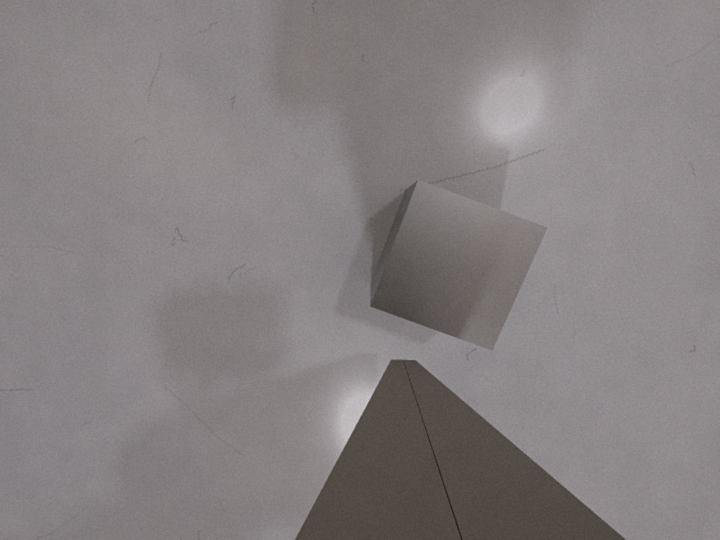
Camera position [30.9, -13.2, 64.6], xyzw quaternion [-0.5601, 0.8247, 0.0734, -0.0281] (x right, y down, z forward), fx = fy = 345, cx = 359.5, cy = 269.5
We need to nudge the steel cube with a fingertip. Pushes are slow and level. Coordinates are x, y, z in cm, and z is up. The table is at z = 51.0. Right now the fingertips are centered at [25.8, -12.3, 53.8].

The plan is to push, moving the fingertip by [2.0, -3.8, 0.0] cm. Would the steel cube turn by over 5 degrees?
Yes.

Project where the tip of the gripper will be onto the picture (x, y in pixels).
[493, 276]

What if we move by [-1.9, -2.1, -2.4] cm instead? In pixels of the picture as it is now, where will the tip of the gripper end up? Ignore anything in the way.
[462, 369]

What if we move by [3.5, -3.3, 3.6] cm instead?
[506, 246]

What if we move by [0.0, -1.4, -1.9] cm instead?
[432, 338]
